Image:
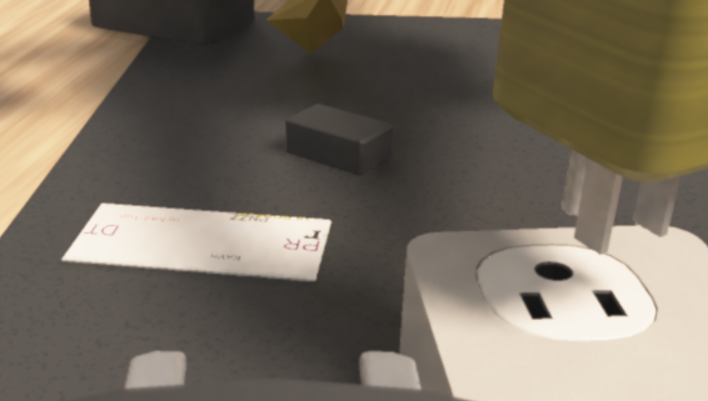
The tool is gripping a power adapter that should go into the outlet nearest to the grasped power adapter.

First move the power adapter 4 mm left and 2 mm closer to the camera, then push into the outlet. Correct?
Not yet. Roll the power adapter 23° clockwise, as seen from its tail end. Then make that move, and guide it straight in.
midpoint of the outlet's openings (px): (563, 288)
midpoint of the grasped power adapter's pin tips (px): (598, 225)
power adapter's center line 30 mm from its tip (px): (631, 50)
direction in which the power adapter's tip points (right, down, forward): [0.01, 0.84, 0.54]
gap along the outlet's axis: 12 mm
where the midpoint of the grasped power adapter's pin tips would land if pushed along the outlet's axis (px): (586, 285)
